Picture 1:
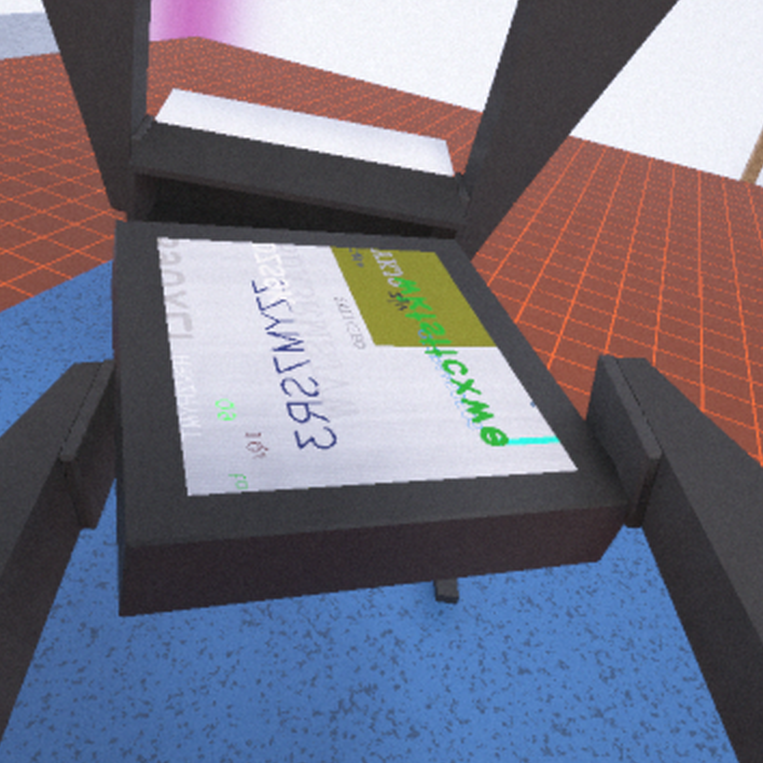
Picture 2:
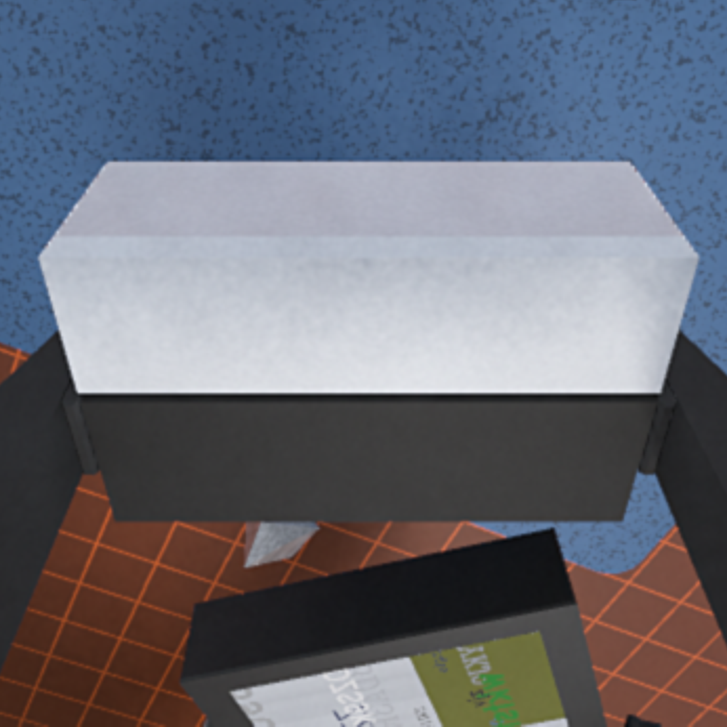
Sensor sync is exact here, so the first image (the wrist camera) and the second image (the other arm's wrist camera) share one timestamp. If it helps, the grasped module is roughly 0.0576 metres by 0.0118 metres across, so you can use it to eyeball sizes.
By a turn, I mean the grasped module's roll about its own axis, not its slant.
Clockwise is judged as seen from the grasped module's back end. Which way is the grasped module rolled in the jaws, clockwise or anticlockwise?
clockwise
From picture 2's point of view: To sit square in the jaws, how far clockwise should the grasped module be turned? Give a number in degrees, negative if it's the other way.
15
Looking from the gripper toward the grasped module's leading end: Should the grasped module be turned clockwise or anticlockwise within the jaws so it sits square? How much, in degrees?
15° anticlockwise
